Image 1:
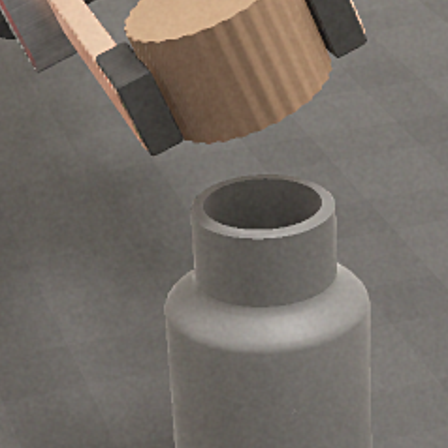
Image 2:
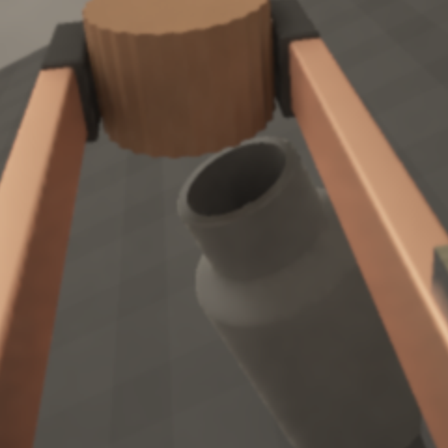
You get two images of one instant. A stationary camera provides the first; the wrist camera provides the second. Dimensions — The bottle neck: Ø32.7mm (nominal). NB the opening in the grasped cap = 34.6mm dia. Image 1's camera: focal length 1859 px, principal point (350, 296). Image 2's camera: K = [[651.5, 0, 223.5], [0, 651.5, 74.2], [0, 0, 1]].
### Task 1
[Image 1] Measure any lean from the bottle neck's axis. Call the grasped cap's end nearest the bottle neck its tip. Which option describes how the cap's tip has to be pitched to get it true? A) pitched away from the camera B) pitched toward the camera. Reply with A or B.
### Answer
B
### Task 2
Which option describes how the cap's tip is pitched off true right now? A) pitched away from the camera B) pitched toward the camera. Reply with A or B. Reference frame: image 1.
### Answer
A
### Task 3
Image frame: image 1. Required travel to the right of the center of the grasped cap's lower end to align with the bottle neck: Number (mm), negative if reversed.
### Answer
1.2
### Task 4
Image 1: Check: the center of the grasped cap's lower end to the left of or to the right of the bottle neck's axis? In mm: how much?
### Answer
left, 1.2 mm
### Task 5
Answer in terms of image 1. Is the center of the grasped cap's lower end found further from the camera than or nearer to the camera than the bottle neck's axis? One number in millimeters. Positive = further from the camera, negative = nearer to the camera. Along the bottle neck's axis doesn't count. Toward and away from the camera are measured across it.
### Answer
6.3
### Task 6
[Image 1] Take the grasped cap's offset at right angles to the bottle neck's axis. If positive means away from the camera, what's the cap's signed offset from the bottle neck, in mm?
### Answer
+6.3 mm
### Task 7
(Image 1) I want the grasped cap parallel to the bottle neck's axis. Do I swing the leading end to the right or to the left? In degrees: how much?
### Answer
left, 21°
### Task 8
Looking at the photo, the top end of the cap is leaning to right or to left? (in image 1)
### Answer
left
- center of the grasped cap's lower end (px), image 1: (252, 94)
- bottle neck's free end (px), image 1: (262, 203)
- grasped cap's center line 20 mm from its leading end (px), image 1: (216, 18)
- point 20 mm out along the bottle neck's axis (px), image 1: (259, 122)
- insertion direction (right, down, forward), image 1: [0.02, 0.88, 0.48]
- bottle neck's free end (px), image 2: (235, 177)
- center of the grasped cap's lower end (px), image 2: (189, 111)
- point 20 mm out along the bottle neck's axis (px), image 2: (198, 111)
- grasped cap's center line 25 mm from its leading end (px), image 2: (176, 4)
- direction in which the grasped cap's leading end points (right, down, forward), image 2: [0.08, 0.90, 0.43]
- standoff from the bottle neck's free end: 24.0 mm
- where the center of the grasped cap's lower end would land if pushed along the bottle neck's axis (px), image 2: (235, 192)
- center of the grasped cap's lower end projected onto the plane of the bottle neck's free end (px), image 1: (256, 191)
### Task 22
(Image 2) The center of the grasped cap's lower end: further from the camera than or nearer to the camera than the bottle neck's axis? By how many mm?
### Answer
nearer, 6.2 mm
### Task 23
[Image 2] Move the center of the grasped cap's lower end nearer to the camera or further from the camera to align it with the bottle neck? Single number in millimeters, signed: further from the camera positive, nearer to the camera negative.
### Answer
6.2
